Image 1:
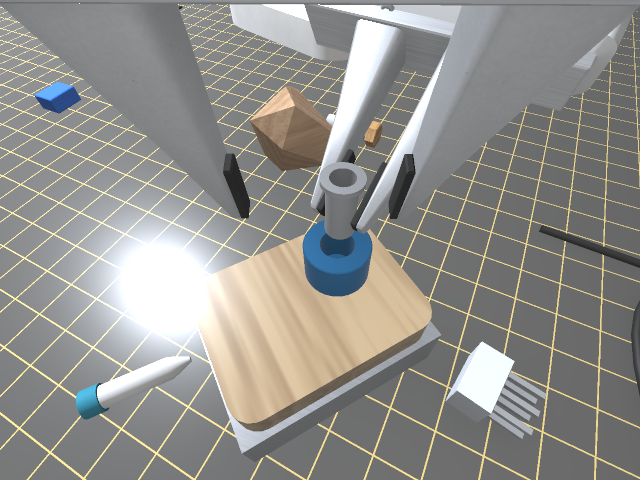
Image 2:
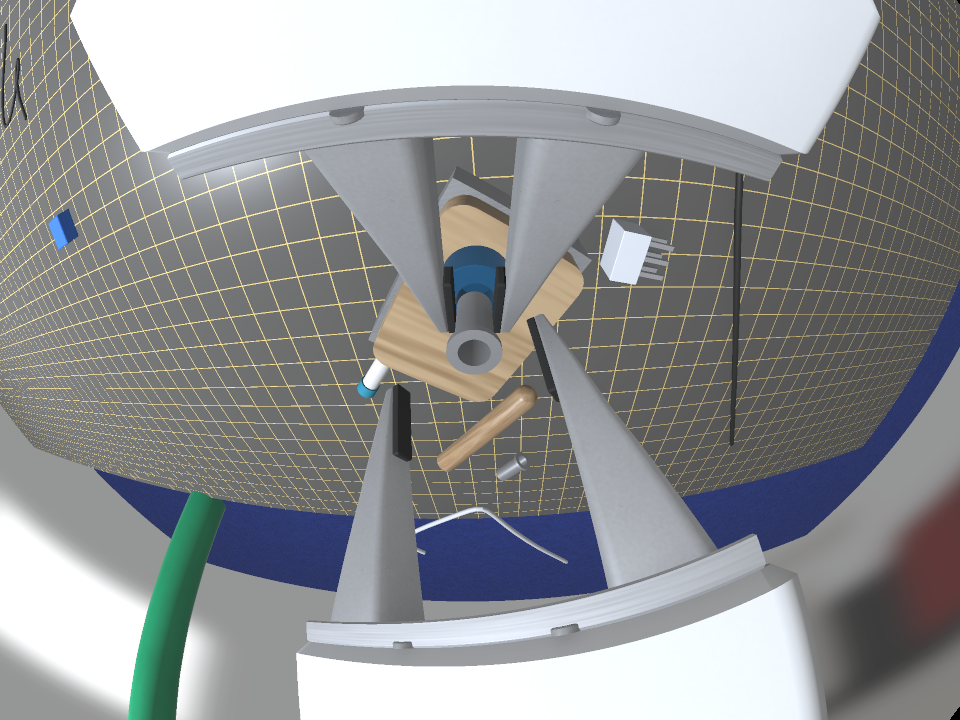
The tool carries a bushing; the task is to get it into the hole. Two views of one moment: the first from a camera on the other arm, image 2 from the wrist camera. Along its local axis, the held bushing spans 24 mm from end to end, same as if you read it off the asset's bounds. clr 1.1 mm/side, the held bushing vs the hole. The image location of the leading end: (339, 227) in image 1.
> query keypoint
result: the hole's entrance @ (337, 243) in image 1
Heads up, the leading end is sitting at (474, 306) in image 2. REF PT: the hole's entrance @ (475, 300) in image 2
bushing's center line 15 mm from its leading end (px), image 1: (341, 198)
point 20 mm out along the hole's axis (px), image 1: (338, 207)
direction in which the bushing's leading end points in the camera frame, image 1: [0.00, 0.62, 0.79]
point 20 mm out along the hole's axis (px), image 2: (475, 335)
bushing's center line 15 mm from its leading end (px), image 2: (474, 333)
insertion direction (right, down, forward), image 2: [0.01, -0.63, 0.78]
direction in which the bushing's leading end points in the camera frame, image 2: [0.00, -0.61, 0.79]
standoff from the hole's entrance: 0.0072 m
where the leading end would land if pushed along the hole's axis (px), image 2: (474, 295)
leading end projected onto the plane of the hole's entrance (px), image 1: (339, 239)

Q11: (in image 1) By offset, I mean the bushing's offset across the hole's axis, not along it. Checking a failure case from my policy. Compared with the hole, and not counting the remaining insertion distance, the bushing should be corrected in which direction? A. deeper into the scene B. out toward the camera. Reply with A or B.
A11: B

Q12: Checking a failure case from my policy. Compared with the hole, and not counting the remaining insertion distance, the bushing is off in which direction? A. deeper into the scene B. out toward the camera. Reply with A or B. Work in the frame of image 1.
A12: A

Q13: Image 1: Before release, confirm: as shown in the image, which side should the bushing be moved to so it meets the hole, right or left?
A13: Left

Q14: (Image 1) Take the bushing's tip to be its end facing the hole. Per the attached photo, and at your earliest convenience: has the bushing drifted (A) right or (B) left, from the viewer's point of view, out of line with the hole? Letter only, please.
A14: A
